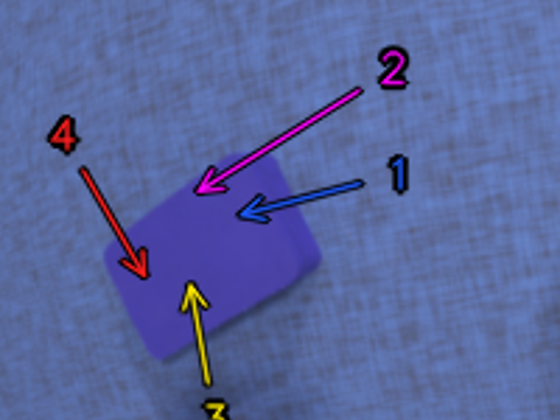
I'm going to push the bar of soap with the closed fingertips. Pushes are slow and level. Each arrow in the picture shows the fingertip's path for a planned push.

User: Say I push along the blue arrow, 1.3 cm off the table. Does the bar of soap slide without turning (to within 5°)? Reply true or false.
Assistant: false
